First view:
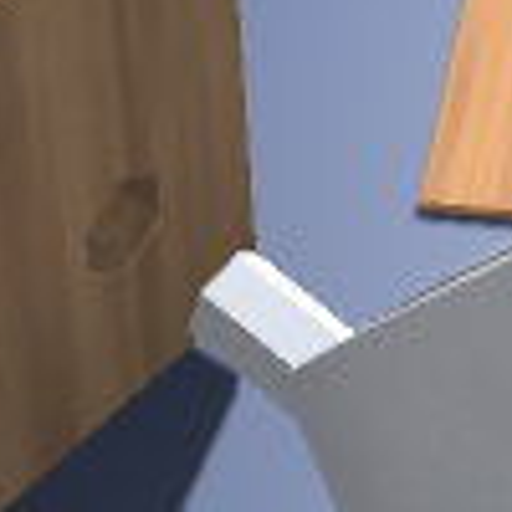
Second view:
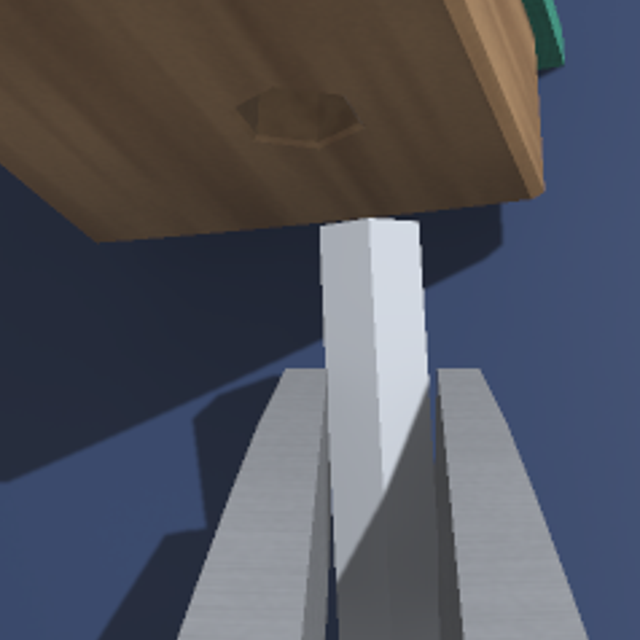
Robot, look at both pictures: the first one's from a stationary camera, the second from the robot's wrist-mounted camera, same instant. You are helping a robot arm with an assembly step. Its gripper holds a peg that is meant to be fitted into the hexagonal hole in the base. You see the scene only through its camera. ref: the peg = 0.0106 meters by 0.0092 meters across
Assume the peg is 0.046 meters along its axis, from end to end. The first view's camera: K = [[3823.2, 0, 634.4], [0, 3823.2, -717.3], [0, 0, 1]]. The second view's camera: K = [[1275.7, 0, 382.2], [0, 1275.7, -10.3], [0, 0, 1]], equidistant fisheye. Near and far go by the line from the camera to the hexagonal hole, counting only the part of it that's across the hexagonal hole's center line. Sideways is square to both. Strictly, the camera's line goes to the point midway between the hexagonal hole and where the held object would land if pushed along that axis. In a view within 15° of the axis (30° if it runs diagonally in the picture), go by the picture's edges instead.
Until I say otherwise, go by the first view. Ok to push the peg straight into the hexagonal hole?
No. Swing the peg's back end 6 degrees up in the image and 9 degrees towards the camera, pivoting on its tip. Roll it 16 degrees counterclockwise, as seen from its back end. Shift the peg 9.3 mm towards the camera. Then slide it straight in.
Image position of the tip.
(223, 292)
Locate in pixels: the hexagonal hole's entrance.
(126, 225)
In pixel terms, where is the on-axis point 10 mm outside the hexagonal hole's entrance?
(197, 272)
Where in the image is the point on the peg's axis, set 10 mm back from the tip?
(295, 351)
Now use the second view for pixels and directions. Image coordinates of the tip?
(369, 230)
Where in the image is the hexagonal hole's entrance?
(297, 119)
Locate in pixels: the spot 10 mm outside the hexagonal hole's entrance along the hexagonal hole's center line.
(293, 218)
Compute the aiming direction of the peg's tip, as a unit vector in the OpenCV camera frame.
[-0.05, -0.92, 0.38]
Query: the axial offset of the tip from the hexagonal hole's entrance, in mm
8.4 mm
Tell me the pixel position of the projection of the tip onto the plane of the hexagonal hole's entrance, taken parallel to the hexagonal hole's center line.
(369, 149)
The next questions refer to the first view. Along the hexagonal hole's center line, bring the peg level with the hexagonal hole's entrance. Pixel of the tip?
(163, 253)
